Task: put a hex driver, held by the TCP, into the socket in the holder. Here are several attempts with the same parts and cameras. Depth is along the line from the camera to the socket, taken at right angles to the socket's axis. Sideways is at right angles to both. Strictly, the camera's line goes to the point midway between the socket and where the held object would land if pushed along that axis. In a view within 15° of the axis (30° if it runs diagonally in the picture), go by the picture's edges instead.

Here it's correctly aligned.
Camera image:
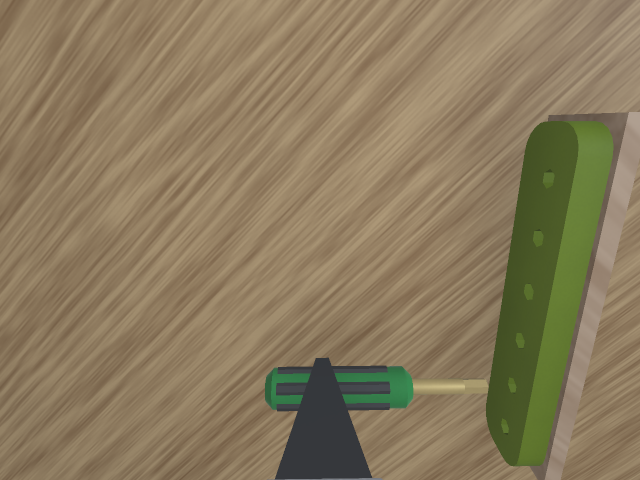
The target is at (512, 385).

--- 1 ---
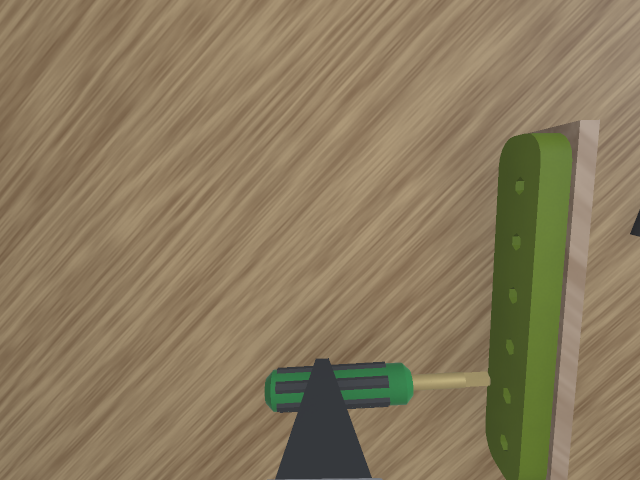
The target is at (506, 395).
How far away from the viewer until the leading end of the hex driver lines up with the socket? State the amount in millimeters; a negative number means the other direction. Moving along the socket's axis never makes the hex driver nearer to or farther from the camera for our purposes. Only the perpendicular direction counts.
3.8

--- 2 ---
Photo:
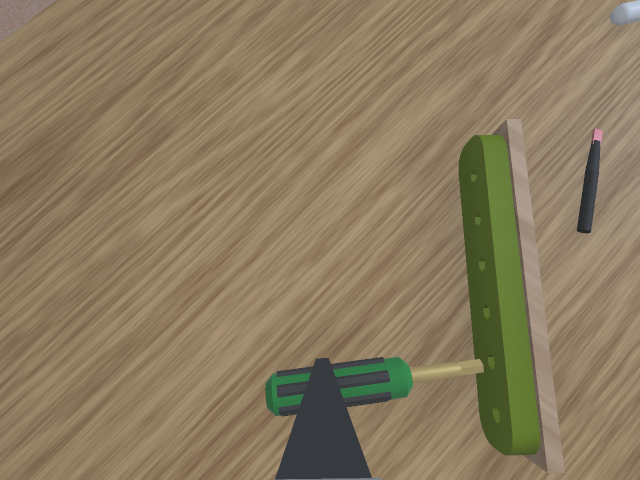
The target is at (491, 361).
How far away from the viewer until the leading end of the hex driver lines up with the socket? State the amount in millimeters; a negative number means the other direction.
3.2
